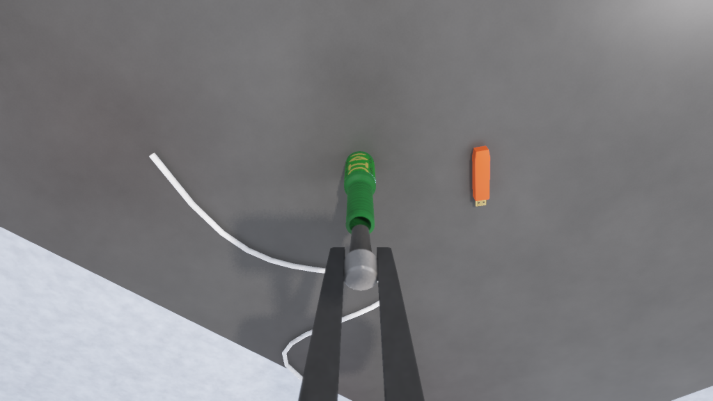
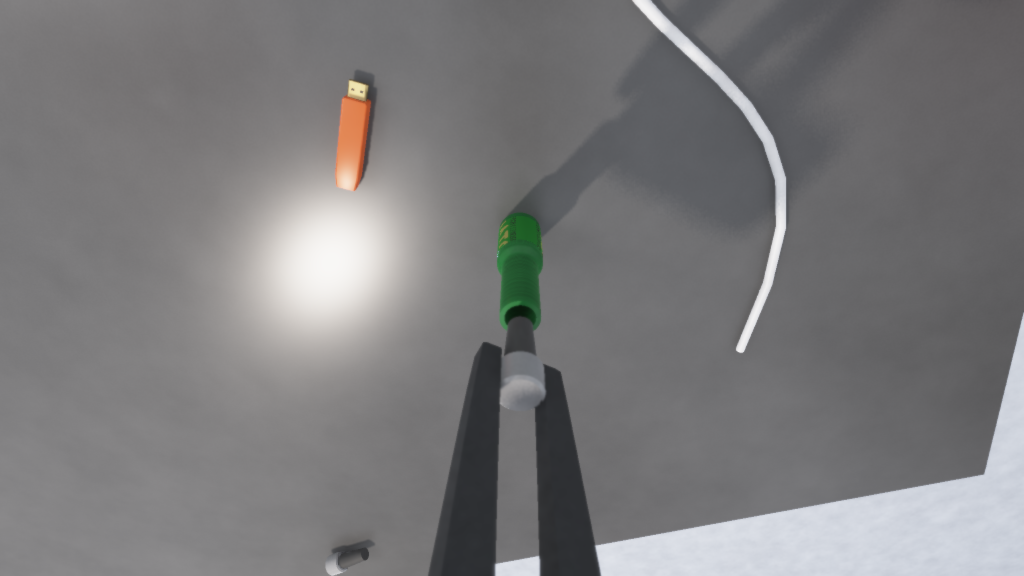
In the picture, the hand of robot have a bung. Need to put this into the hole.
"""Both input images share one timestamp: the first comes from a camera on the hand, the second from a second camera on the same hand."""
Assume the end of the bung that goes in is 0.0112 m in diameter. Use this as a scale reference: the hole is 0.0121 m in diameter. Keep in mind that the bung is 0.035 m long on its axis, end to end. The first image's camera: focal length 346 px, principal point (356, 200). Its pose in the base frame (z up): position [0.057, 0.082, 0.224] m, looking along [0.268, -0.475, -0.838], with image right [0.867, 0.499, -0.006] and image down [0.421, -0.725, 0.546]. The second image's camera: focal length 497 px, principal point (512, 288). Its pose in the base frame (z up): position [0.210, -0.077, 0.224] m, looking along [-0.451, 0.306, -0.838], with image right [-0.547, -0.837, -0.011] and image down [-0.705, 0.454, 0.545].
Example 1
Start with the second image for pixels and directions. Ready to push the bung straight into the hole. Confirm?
Yes. It's lined up and straight, so slide it straight in.
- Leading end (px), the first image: (360, 231)
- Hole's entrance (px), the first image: (360, 225)
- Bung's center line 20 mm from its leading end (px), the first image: (360, 257)
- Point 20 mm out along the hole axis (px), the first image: (360, 249)
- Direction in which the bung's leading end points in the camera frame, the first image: [0.00, -0.55, 0.84]
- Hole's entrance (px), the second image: (520, 318)
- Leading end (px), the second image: (520, 326)
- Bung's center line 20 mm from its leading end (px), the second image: (520, 363)
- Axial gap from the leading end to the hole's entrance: 5 mm
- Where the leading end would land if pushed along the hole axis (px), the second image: (520, 318)
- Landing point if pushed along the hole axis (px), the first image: (360, 225)
